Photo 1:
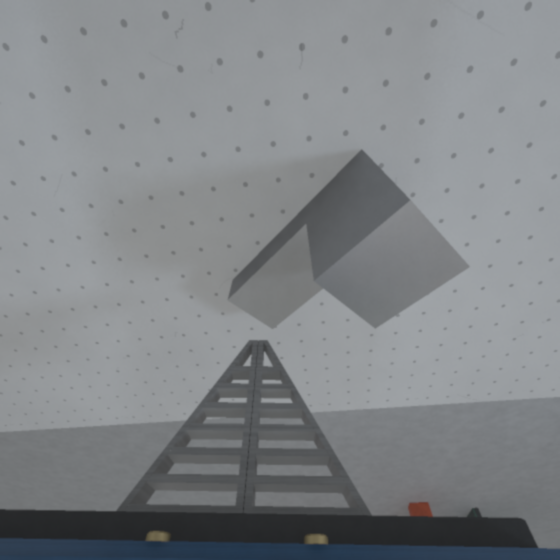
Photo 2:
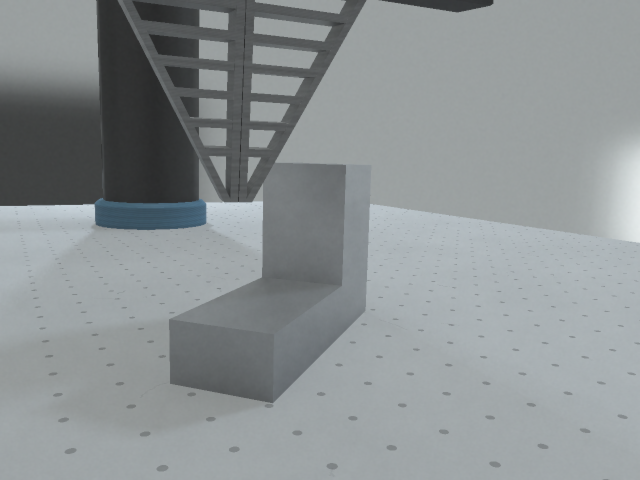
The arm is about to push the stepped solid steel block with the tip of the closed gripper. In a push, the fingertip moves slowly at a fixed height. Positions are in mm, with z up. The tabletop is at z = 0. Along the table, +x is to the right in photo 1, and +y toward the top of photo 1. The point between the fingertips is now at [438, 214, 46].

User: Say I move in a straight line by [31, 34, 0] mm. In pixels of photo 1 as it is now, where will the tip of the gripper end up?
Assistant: [348, 274]

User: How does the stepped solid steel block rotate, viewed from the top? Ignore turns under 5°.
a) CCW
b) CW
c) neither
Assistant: c

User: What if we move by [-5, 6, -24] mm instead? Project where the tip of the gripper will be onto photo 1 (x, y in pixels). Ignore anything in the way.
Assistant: [251, 294]

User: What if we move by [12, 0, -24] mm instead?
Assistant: [288, 305]
